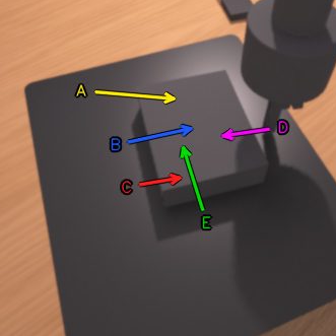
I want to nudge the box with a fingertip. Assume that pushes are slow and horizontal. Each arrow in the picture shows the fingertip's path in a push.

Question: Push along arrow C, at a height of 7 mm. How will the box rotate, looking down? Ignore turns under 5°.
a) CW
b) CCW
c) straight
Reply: b
